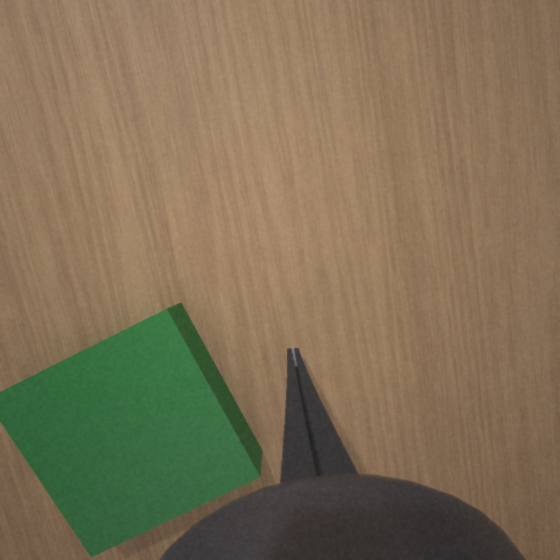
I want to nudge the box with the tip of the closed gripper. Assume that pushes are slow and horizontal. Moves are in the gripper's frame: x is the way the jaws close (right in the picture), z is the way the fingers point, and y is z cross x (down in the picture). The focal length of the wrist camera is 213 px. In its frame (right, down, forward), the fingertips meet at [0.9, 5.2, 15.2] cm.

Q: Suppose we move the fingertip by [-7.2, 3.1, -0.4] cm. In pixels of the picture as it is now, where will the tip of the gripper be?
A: [193, 397]

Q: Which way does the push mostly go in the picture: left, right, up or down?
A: left

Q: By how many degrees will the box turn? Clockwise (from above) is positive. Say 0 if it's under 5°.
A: 0
